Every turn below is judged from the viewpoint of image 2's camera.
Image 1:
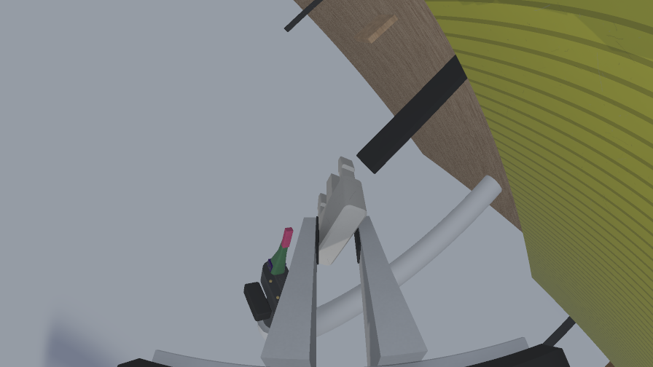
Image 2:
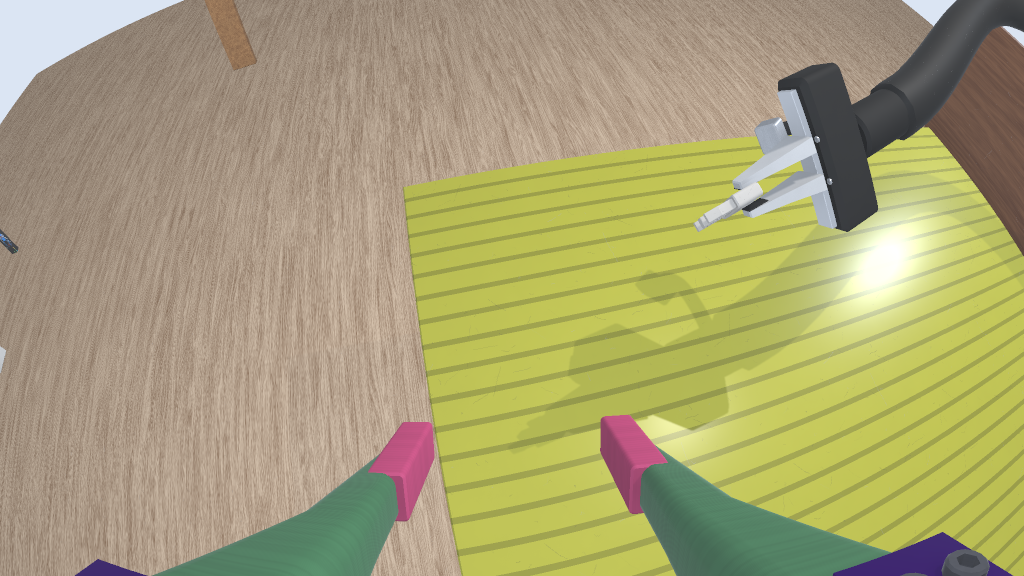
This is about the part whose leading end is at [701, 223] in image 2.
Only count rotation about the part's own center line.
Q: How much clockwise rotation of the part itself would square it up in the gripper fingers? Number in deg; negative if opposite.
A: +26
